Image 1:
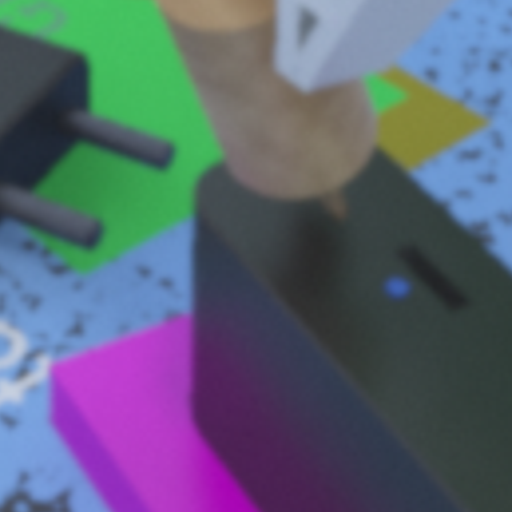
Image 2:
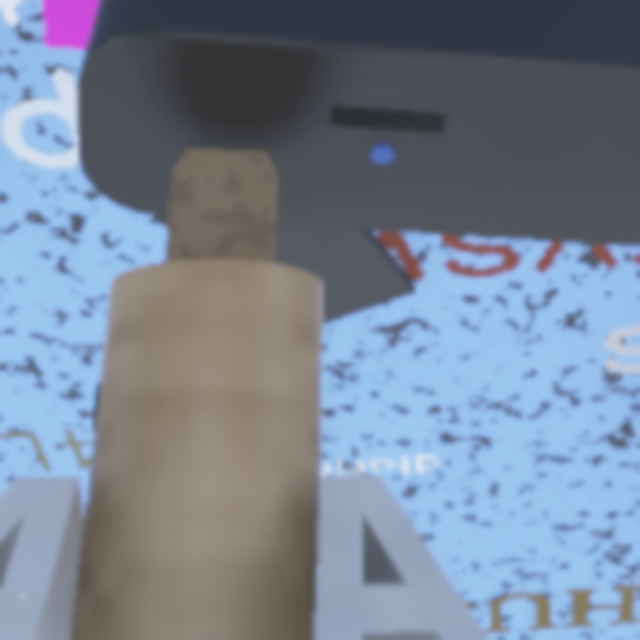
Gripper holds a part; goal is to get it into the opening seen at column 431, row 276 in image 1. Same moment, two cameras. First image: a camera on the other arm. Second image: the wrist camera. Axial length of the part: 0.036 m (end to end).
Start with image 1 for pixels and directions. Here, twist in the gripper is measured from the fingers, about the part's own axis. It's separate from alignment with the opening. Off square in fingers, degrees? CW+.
+8°
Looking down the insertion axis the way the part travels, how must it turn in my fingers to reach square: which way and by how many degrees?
Counterclockwise, 8 degrees
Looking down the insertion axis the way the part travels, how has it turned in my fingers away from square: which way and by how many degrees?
Clockwise, 8 degrees
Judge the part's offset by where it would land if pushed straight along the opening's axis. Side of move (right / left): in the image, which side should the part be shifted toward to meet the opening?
Right
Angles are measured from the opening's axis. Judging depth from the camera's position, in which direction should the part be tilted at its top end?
Away from the camera's position
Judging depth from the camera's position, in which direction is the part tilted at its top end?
Toward the camera's position
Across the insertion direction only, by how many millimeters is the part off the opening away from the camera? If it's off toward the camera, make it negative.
+9 mm
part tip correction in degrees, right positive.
-15
